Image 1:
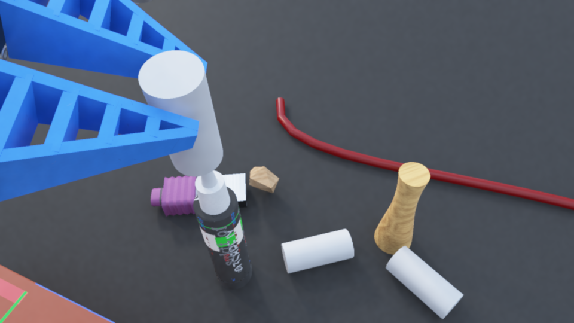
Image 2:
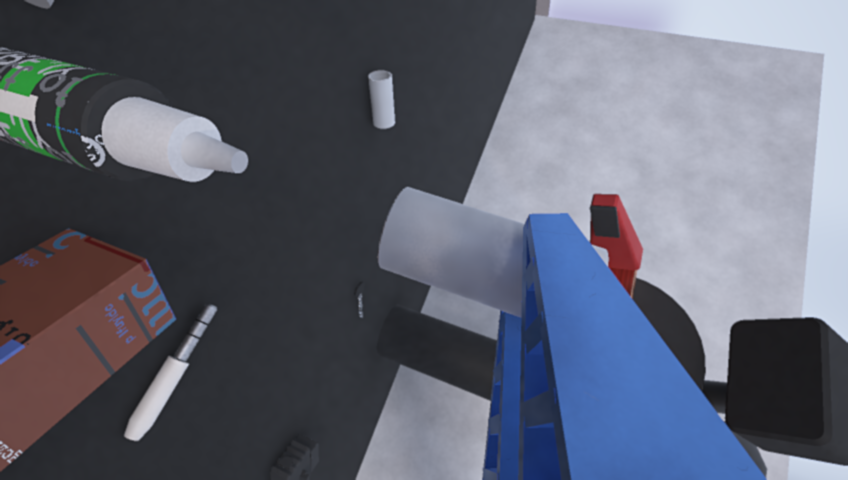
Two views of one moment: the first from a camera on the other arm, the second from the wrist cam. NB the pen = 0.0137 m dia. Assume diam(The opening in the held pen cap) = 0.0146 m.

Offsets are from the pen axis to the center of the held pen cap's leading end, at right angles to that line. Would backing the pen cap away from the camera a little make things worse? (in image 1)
No
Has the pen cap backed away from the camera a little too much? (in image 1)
No
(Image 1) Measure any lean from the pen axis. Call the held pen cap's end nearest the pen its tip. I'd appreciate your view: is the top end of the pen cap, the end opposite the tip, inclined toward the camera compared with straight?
Yes
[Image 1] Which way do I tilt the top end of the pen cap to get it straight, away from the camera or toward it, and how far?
Away from the camera, 6 degrees
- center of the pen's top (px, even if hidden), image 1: [205, 167]
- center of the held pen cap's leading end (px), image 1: [197, 155]
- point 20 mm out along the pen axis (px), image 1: [196, 134]
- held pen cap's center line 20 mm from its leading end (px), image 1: [186, 118]
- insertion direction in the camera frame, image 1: [0.02, 0.62, 0.78]
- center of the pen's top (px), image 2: [239, 162]
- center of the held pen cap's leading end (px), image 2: [394, 227]
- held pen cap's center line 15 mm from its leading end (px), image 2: [465, 251]
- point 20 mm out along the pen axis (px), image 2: [333, 189]
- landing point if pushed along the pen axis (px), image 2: [284, 194]
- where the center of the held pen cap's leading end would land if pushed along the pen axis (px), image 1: [210, 199]
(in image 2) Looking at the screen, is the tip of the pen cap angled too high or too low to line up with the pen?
Too high
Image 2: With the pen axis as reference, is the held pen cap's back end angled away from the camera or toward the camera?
away
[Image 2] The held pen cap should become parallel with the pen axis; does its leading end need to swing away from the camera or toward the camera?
away
